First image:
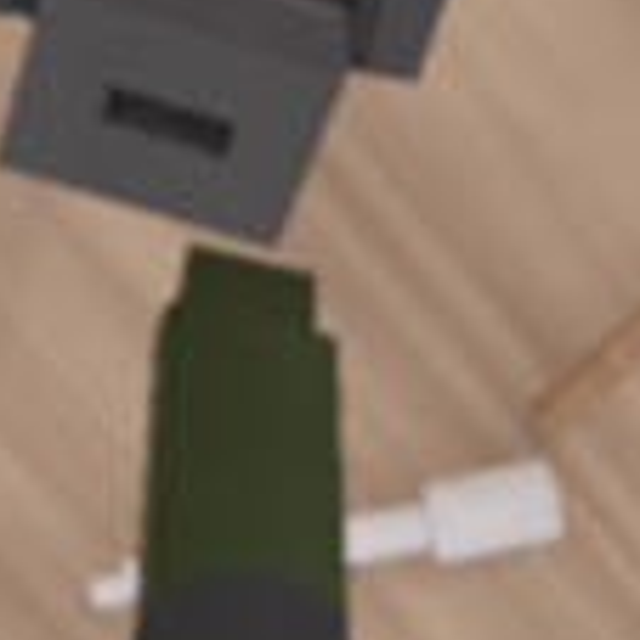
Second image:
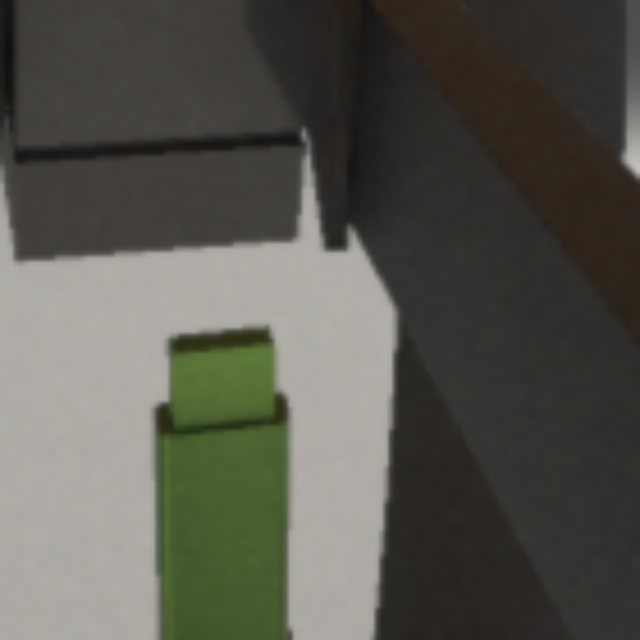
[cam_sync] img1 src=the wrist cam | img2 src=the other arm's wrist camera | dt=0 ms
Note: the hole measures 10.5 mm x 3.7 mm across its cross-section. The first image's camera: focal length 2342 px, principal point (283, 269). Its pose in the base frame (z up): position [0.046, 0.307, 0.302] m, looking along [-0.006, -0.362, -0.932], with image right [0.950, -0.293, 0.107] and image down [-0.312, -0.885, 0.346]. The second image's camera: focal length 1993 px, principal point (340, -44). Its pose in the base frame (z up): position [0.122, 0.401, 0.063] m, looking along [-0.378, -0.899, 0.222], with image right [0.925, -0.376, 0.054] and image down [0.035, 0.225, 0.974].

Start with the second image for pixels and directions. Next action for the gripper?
Tilt the gripped item's rear end 3 degrees to the left, pivoting on its tip. Shift the gripped item 7.7 mm to the left and 1.4 mm toward the viewer. Then guide it straight in.
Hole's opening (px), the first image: (166, 124)
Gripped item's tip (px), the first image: (247, 271)
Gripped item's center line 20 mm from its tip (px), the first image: (244, 440)
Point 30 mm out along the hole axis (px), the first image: (129, 343)
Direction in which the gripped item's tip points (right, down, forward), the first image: [0.00, -0.57, 0.82]
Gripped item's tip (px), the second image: (221, 339)
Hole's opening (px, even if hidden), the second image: (144, 193)
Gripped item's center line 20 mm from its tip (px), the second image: (222, 500)
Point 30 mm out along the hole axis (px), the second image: (135, 451)
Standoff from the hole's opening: 17.3 mm
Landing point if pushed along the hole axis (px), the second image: (230, 187)
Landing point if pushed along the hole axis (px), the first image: (259, 151)
